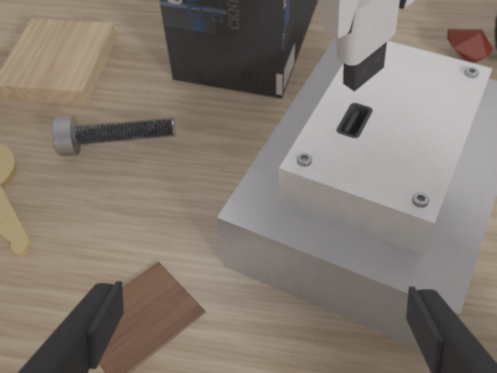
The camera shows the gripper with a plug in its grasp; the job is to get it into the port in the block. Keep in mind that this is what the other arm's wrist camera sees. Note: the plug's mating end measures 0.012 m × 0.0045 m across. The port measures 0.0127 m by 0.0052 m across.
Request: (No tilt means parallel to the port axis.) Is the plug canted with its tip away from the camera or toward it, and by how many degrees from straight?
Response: Tip away from the camera, 8.6°
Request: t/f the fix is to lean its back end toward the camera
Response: false
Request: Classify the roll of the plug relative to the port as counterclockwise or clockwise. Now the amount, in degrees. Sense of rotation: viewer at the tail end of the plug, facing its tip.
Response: 22.2° clockwise
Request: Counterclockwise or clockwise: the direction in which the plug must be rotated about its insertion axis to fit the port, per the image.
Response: counterclockwise
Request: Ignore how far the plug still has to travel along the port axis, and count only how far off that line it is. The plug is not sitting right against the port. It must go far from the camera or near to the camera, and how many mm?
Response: Far from the camera, by 4.3 mm.
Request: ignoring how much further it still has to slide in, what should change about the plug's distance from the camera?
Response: make it farther
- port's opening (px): (354, 120)
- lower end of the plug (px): (363, 75)
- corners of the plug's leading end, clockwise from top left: (342, 83), (372, 59), (384, 67), (354, 92)
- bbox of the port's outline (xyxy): [339, 104, 369, 136]
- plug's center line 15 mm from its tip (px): (366, 35)
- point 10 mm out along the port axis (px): (358, 95)
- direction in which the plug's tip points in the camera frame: [0.12, 0.52, 0.85]
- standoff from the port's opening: 21.1 mm
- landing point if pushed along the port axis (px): (354, 130)
